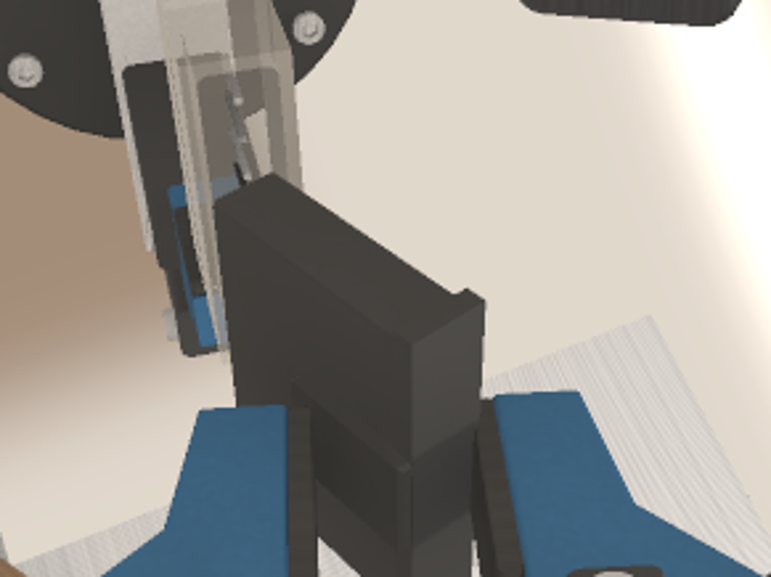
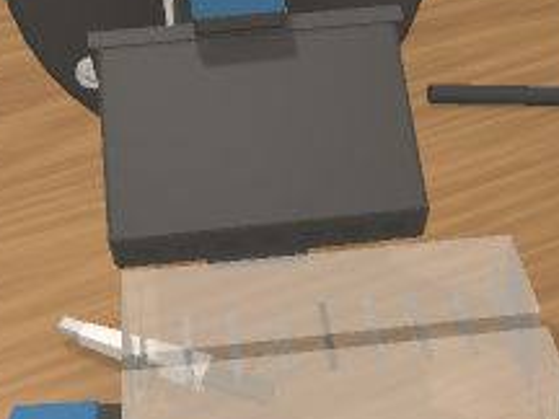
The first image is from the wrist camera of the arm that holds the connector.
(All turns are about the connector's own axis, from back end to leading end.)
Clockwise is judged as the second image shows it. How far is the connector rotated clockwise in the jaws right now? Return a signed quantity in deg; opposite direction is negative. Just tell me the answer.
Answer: 0

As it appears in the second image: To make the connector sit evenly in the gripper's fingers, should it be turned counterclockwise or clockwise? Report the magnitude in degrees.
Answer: 0 degrees
